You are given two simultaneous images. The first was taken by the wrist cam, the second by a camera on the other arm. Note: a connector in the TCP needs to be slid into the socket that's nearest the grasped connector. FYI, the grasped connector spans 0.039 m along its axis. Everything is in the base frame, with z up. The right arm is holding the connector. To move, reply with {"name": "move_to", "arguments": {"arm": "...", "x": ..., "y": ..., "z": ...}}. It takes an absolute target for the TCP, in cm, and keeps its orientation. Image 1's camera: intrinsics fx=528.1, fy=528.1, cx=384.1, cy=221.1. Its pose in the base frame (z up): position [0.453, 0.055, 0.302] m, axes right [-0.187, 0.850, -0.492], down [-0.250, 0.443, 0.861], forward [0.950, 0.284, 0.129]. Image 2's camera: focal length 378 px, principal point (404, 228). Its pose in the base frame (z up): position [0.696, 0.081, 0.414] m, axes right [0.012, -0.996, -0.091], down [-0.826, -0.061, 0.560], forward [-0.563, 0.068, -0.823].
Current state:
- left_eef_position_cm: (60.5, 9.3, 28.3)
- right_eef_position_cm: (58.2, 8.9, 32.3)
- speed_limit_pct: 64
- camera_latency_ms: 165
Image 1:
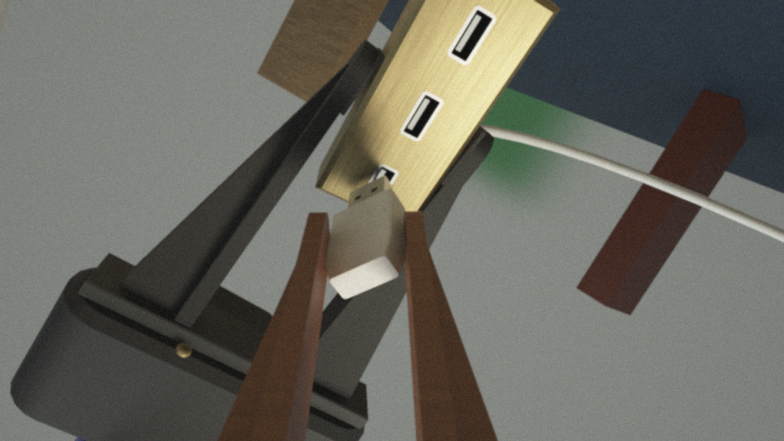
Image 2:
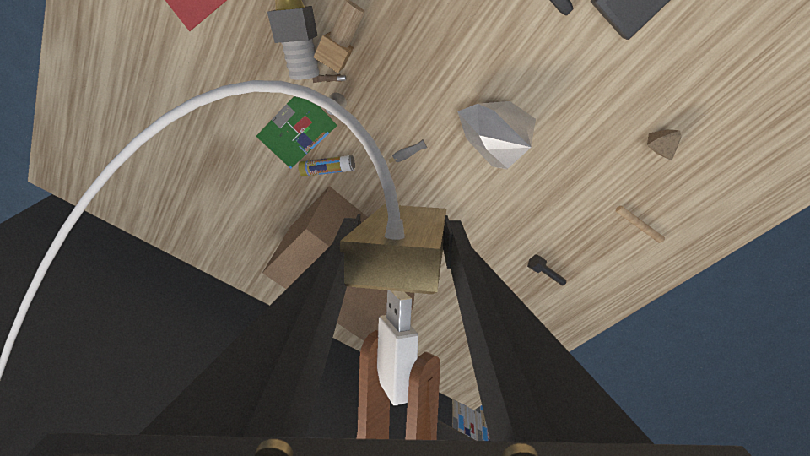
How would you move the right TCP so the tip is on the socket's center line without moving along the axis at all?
{"name": "move_to", "arguments": {"arm": "right", "x": 58.2, "y": 9.1, "z": 32.3}}
